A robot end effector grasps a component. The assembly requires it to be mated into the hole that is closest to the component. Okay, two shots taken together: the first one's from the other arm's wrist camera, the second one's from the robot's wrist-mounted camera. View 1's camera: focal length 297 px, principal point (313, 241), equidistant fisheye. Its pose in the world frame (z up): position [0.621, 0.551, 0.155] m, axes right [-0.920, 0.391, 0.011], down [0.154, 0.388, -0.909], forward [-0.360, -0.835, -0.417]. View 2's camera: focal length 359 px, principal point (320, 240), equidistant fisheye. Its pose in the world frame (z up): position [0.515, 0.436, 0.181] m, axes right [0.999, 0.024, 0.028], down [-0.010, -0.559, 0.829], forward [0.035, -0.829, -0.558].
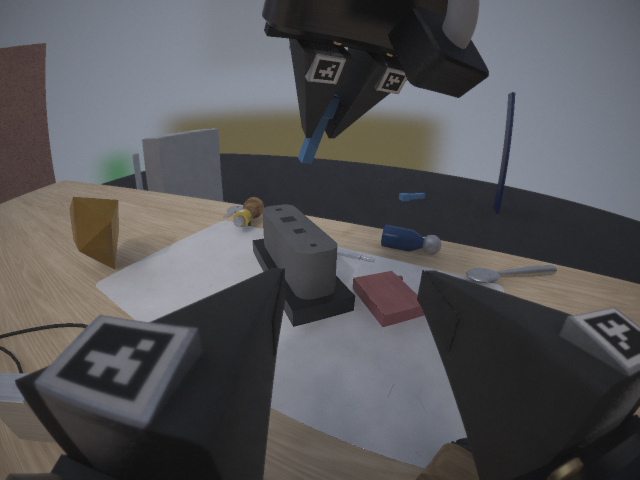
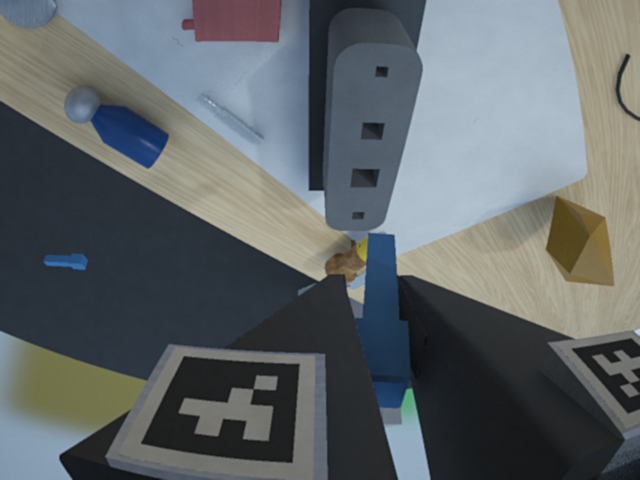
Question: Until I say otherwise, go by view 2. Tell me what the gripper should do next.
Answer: Swing the component's rear end 4° to the right and 25° away from the viewer, pivoting on its tip. Roll it 3° clockwise, as seen from its rear end. Shift the component 4 mm to the right and 1 mm away from the viewer. Then push it straight in.
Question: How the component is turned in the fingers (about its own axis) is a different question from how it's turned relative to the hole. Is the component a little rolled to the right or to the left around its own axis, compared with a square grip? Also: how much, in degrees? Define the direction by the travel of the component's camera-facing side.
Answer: left, 2°
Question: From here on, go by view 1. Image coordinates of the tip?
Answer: (304, 160)
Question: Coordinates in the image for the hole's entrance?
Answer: (299, 230)
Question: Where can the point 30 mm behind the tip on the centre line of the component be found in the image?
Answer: (317, 125)
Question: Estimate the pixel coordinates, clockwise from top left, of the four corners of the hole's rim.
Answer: (292, 229), (302, 228), (307, 232), (296, 233)
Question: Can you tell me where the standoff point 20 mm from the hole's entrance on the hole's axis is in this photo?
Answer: (299, 207)
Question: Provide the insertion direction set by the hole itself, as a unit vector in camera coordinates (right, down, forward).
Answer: [-0.01, 0.91, 0.42]
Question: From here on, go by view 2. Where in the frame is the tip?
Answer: (380, 244)
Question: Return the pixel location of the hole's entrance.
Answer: (372, 131)
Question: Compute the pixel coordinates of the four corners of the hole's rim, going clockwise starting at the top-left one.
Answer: (362, 122), (384, 123), (381, 139), (360, 139)
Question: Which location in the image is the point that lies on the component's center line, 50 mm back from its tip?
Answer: (377, 372)
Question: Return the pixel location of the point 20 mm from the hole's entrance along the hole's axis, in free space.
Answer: (379, 163)
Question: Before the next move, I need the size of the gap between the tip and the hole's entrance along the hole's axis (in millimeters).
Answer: 58 mm
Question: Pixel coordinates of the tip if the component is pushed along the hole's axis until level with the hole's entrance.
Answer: (362, 131)
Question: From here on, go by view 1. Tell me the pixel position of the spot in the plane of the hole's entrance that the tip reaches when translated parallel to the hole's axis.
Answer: (304, 230)
